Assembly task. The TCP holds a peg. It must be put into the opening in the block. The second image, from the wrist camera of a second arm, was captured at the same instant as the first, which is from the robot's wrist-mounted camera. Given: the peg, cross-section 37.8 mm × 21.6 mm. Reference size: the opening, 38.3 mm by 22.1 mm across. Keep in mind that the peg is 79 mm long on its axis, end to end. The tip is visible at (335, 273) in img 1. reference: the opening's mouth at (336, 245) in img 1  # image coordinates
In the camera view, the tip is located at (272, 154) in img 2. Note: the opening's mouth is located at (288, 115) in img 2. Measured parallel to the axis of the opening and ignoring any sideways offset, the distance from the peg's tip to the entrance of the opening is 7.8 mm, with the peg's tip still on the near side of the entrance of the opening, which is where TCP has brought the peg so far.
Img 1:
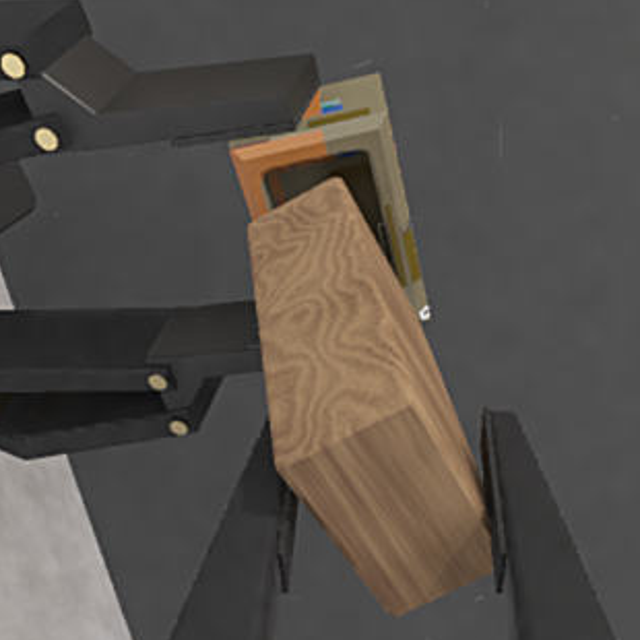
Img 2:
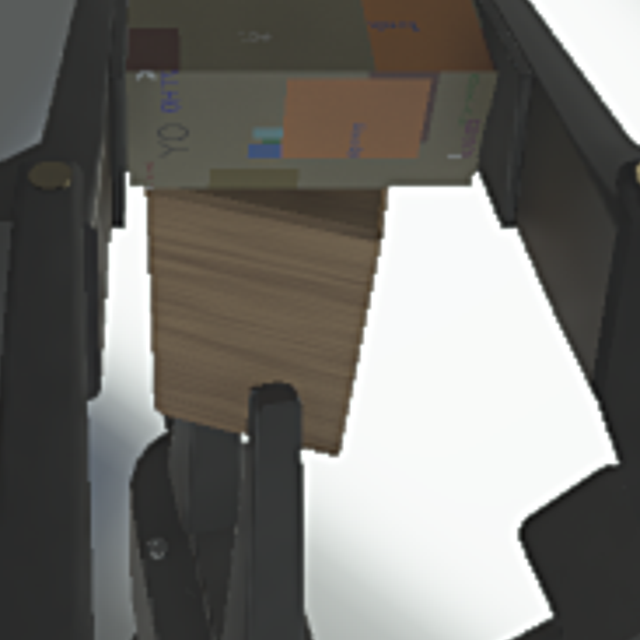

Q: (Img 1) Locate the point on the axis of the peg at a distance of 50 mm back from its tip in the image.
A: (372, 407)
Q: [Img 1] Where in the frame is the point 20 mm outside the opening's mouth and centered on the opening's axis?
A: (339, 292)
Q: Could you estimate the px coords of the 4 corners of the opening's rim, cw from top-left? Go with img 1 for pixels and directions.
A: (260, 173), (367, 148), (404, 310), (309, 330)
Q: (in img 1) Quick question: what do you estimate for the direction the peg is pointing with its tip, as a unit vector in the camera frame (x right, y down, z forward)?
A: [-0.17, -0.60, 0.78]
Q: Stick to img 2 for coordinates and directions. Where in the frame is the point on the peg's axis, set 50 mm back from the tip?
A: (260, 313)
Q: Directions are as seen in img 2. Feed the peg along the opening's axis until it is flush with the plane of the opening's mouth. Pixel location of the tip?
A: (275, 120)
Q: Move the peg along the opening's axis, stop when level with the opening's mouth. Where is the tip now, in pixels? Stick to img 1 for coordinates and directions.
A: (334, 255)
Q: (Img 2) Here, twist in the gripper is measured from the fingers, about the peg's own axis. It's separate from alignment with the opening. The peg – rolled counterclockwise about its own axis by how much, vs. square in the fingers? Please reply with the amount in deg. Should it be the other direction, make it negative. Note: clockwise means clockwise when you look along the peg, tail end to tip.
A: 26
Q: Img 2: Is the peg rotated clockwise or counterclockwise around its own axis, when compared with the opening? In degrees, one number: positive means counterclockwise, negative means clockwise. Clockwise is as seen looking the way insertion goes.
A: 14
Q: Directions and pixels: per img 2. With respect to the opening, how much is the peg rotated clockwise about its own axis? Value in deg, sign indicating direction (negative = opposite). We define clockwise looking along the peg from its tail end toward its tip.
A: -14
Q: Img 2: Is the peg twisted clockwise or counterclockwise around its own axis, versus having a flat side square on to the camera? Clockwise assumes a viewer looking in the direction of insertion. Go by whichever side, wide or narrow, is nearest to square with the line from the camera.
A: counterclockwise
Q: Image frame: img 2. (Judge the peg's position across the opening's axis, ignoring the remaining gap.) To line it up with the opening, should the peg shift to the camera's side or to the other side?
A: the other side
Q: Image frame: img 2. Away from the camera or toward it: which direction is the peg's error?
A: Toward the camera.
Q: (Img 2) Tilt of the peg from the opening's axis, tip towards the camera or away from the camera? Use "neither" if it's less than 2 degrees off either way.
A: towards
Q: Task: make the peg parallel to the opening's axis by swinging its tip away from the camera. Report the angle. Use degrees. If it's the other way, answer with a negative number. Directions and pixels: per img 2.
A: 6
